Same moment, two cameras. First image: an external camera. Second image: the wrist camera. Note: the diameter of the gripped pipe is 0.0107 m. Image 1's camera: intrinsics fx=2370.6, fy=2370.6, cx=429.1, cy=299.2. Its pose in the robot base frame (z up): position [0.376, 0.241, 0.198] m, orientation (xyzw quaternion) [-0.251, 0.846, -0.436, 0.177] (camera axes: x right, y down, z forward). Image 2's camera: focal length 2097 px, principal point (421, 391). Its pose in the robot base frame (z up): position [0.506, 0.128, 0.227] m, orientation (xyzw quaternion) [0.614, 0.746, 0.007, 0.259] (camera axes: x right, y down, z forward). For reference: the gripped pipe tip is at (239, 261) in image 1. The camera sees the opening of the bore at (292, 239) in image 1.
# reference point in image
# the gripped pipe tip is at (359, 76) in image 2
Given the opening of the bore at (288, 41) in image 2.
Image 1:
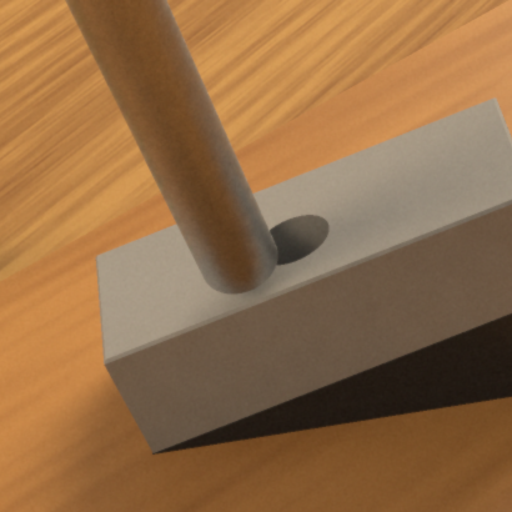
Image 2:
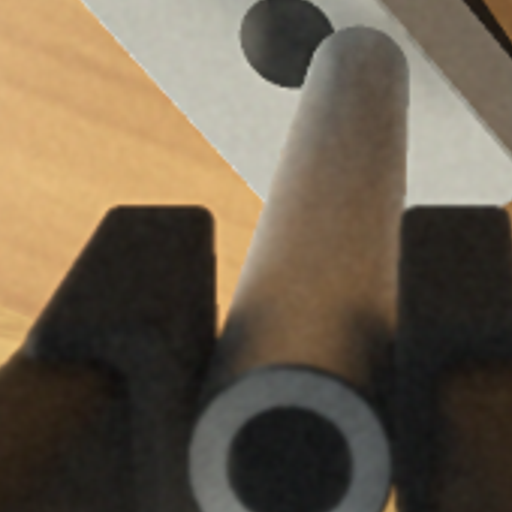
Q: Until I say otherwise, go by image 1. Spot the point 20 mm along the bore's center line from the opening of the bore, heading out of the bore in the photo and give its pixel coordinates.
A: (237, 123)
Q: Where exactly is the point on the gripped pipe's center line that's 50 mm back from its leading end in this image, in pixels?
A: (126, 21)
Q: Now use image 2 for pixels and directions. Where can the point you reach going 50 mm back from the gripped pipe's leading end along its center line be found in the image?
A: (342, 171)
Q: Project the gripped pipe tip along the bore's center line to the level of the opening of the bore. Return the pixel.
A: (366, 64)
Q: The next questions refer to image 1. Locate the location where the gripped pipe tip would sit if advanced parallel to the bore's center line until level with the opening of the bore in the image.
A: (248, 279)
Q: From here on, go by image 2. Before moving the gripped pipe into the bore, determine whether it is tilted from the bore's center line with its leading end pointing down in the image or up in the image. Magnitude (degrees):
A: down, 15 deg
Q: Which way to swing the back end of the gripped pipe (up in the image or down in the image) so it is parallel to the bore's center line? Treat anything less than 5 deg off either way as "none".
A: down
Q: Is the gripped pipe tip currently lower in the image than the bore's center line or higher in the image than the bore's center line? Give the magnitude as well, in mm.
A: lower, 1.8 mm
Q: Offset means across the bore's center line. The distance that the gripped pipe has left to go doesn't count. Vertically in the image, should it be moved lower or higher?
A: Higher
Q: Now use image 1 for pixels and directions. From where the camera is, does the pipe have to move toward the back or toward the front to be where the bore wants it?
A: back
